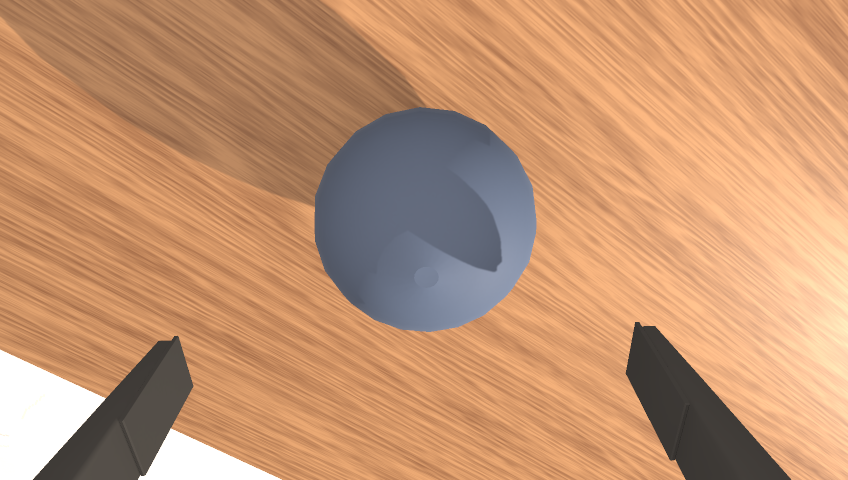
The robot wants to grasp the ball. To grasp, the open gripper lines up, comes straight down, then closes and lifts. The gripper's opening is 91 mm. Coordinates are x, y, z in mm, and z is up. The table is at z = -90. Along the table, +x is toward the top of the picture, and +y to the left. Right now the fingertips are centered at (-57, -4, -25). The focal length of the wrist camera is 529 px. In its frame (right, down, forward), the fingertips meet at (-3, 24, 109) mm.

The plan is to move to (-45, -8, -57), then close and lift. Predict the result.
It's held firmly, and lifts cleanly.

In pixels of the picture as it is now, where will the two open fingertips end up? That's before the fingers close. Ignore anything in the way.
(243, 241) and (608, 229)

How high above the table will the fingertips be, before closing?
33 mm

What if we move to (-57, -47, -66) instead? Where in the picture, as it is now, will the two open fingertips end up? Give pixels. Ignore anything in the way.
(401, 261) and (732, 251)

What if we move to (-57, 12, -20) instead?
(92, 378) and (555, 365)

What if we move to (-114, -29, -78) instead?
(353, 390) and (618, 382)

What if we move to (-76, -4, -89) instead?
(274, 277) and (550, 268)

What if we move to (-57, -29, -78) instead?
(342, 242) and (651, 232)

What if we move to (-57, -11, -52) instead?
(257, 291) and (617, 280)

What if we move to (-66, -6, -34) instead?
(219, 369) and (617, 357)
